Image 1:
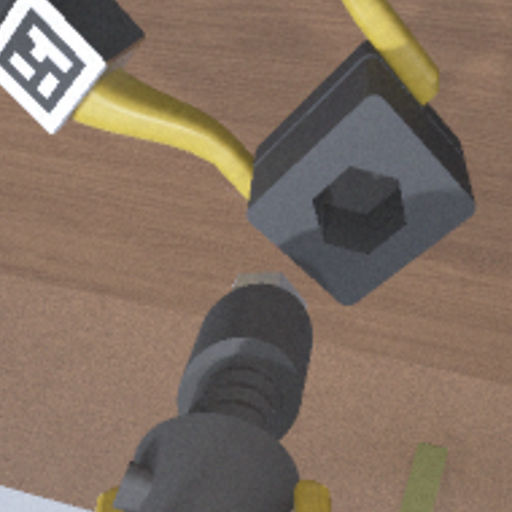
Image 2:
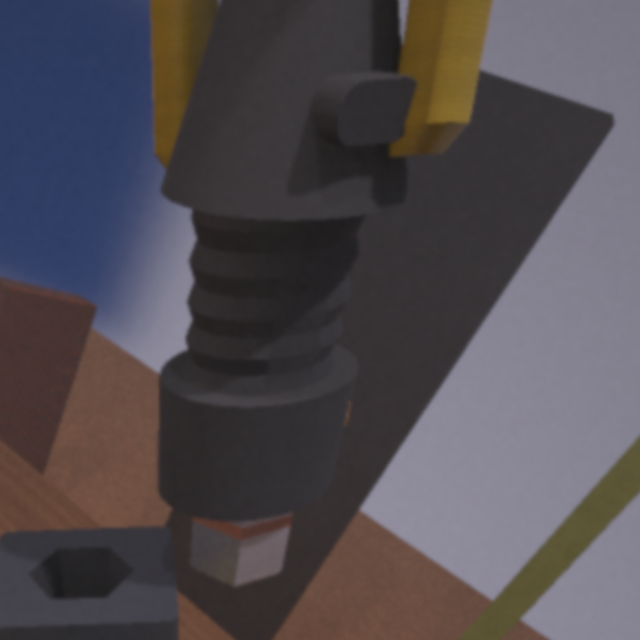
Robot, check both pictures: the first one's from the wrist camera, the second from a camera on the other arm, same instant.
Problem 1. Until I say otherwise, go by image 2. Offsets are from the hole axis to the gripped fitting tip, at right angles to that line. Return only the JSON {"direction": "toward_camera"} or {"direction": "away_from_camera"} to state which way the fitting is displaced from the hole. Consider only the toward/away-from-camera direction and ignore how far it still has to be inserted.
{"direction": "away_from_camera"}
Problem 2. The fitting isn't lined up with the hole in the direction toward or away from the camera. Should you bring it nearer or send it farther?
Nearer
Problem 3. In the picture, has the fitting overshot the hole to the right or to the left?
It has overshot to the right.
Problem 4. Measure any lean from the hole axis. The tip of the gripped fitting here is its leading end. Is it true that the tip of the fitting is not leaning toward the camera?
Yes
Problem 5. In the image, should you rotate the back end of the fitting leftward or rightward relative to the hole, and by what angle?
Leftward, 2°
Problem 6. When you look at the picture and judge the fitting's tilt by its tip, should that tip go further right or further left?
The tip should go further right.
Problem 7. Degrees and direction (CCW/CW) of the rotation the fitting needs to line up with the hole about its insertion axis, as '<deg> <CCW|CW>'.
23 CW
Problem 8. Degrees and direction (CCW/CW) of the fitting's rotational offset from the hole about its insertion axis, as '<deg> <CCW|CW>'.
23 CCW
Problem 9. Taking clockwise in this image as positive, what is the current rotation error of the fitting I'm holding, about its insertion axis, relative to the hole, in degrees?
-23°
